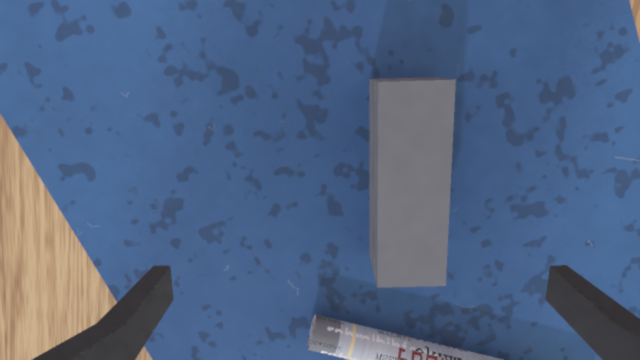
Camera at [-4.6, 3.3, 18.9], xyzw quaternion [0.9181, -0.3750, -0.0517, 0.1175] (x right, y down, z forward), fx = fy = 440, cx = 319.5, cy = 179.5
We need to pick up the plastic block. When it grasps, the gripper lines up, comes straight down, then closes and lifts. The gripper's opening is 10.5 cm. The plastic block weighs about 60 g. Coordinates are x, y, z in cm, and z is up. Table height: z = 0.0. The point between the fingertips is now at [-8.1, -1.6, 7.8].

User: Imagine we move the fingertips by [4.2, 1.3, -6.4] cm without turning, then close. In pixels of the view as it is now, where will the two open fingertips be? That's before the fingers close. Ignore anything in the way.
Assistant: [268, 117] and [533, 116]

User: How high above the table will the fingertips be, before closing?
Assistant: 1.4 cm

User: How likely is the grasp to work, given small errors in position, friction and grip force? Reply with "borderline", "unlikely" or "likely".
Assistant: likely

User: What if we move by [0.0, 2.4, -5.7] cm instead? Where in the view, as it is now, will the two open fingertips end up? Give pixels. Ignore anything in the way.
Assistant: [173, 174] and [439, 174]

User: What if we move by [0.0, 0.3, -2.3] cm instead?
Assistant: [188, 243] and [507, 243]

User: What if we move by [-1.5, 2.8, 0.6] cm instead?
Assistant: [43, 261] and [445, 261]

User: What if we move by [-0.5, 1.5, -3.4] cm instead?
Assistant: [163, 218] and [462, 218]

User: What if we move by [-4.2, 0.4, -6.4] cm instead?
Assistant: [151, 267] and [392, 266]

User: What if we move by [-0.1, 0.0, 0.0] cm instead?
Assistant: [168, 286] and [543, 286]
